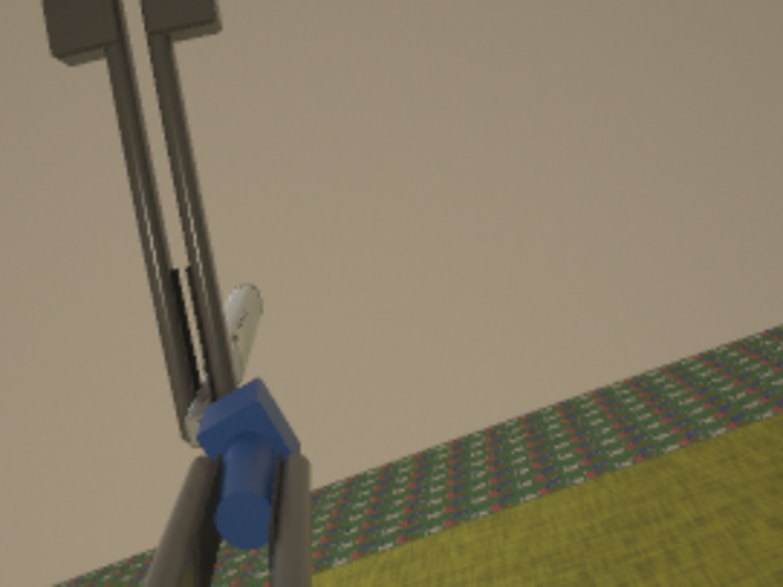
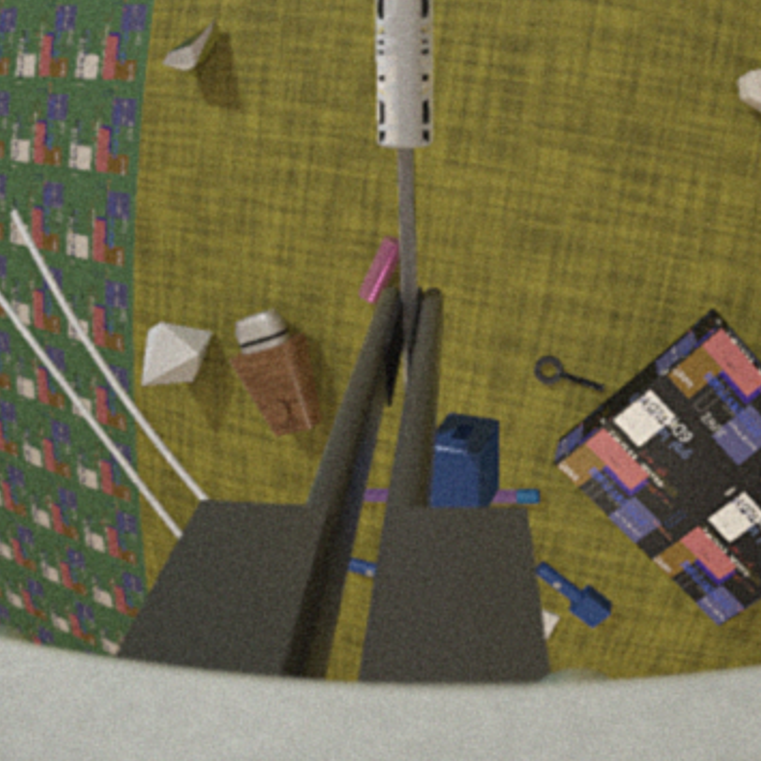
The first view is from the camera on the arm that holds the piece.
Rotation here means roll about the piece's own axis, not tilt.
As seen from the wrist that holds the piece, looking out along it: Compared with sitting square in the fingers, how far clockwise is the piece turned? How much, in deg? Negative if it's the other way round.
-28
